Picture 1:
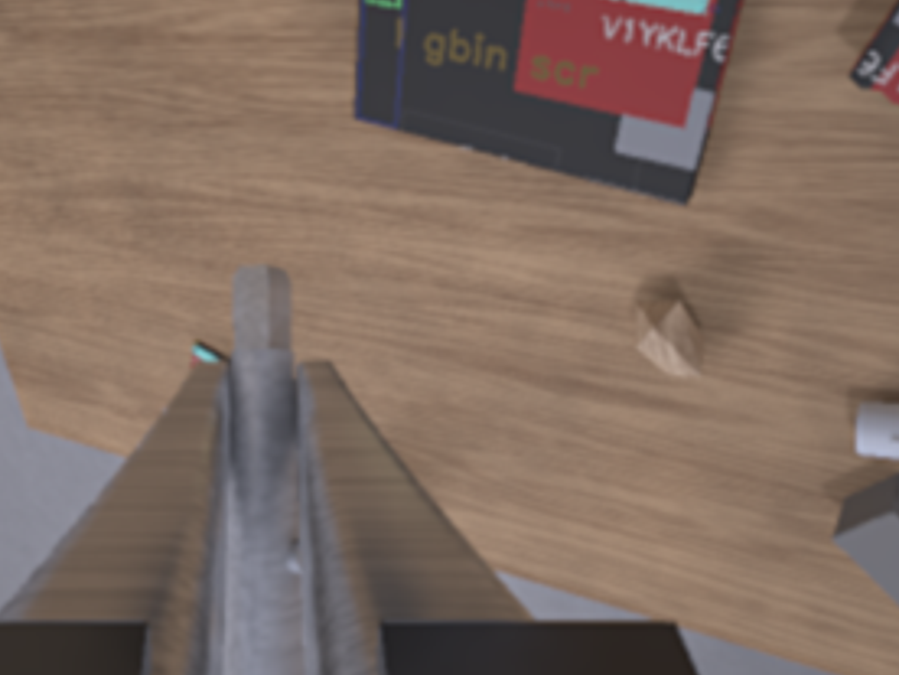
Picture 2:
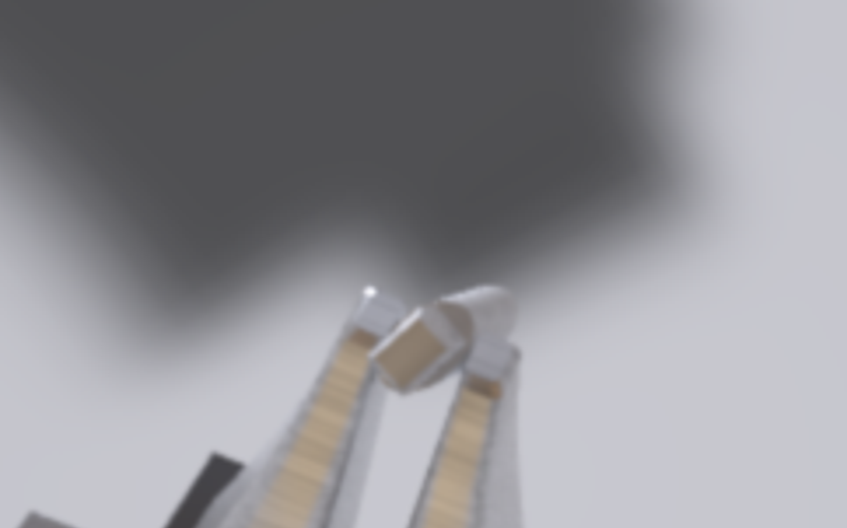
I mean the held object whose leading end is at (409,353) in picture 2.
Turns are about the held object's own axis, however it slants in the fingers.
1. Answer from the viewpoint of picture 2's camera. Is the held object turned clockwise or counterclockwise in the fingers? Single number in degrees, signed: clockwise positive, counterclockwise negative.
27
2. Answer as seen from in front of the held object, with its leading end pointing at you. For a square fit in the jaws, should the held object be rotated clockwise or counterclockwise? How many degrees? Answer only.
27 deg counterclockwise
